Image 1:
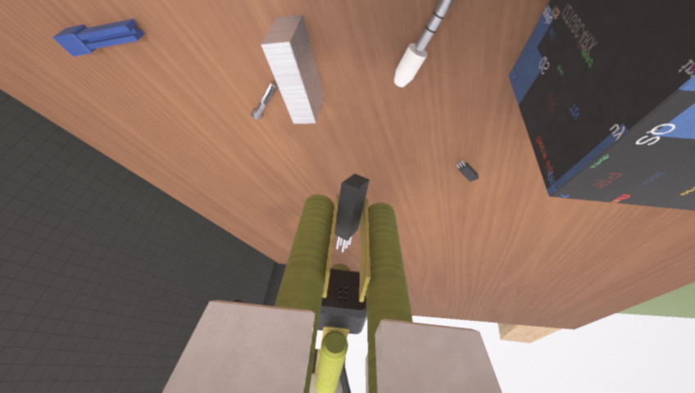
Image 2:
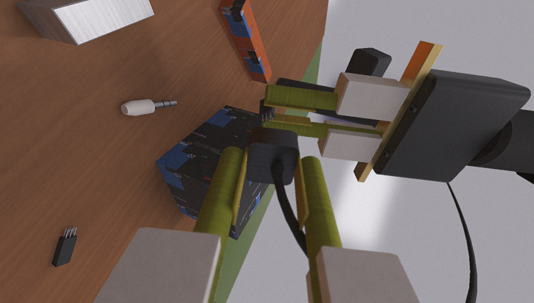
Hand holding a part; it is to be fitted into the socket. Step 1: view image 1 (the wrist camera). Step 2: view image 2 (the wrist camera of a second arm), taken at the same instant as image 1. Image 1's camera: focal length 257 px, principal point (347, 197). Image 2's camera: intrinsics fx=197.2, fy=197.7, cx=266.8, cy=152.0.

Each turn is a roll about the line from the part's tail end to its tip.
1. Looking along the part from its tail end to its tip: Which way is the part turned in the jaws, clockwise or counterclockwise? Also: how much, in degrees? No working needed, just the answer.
Clockwise, 29°

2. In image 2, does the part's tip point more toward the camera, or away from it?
Toward

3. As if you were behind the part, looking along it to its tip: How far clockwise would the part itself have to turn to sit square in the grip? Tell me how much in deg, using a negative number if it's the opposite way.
-29

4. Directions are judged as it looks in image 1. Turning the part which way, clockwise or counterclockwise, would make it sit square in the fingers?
Counterclockwise
